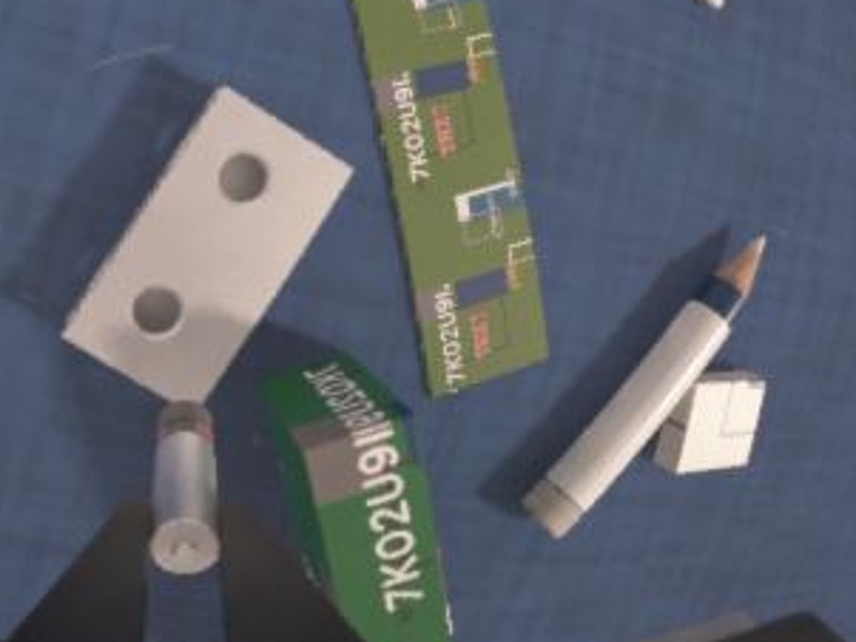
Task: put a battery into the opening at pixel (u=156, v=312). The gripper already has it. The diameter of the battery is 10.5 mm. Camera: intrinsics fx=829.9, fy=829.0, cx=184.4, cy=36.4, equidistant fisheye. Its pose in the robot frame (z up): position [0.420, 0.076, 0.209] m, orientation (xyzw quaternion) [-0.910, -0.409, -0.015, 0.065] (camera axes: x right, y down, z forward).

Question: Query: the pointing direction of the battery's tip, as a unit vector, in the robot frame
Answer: [-0.03, 0.13, -0.99]
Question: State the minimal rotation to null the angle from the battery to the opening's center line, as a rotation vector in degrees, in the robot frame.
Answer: [-7, -2, 0]
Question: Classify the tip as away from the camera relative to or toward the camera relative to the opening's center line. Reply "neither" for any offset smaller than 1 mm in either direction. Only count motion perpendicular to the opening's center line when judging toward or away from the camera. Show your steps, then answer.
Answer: Tip at [184, 422], opening at [156, 312]
Gap along the axis ≈ 35.8 mm
Pushed straight in, it lands at [172, 371]
Its miss has a component of 61.0 px away from the camera
Scale that way ≈ 4.0 px/mm
Offset = 61.0 / 4.0 = 15.2 mm
Answer: away
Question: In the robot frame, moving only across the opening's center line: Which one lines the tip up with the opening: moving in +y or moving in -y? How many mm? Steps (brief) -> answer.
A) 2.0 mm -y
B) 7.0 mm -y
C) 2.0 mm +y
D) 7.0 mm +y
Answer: Move right ≈ -0.7 mm, along [0.50, 0.87, 0.00]
Move away from the camera ≈ -15.2 mm, along [0.87, -0.50, 0.00]
y: -0.7 × 0.87 + -15.2 × -0.5 = 7.0 mm
Answer: D
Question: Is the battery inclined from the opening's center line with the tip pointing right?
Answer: yes
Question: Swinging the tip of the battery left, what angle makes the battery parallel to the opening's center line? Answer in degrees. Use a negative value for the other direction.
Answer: 6
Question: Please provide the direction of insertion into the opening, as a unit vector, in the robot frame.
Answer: [0.00, 0.00, -1.00]
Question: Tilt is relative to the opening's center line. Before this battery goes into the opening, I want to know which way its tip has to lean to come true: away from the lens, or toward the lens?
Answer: Away from the lens
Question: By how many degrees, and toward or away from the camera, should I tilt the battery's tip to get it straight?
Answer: 5 degrees, away from the camera.
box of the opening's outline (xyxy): [132, 288, 181, 335]
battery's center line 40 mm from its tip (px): [184, 533]
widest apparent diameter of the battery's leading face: 51 px
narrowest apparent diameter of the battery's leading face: 44 px
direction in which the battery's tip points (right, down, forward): [0.00, 0.00, 1.00]
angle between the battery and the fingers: 0 deg
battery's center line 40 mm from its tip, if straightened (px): [206, 510]
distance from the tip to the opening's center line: 15.3 mm
